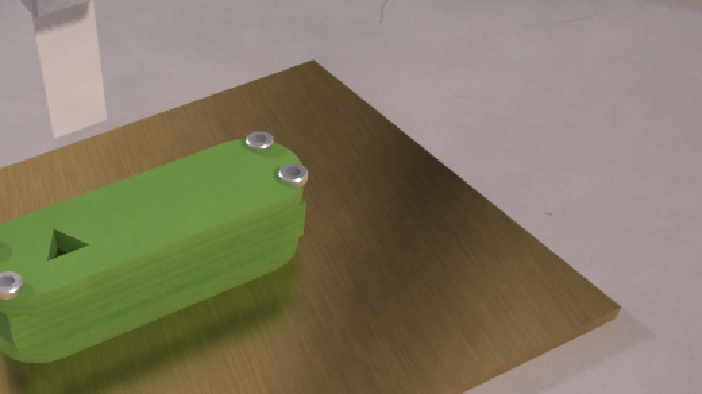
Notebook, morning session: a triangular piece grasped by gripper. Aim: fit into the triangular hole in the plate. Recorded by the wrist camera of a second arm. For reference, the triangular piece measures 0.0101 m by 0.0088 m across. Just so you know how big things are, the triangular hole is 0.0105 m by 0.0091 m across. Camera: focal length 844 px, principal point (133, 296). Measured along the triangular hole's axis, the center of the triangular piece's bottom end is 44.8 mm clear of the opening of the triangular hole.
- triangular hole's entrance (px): (63, 244)
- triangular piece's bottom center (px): (73, 120)
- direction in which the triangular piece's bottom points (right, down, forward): [0.07, 0.68, 0.73]
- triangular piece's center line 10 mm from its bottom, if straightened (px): (66, 70)
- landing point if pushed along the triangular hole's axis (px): (100, 295)
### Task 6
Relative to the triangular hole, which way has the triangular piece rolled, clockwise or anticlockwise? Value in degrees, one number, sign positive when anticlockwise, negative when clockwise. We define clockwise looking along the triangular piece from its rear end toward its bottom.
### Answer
1
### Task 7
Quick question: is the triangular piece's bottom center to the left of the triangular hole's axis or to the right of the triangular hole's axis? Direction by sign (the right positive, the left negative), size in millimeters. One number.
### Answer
6
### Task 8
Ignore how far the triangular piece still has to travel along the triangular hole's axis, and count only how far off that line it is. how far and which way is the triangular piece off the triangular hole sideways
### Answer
6 mm right
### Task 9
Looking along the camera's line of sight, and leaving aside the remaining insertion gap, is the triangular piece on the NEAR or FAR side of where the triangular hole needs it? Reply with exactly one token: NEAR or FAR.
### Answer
NEAR
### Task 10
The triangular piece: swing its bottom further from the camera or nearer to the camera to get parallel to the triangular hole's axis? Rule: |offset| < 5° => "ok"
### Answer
ok
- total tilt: 0°
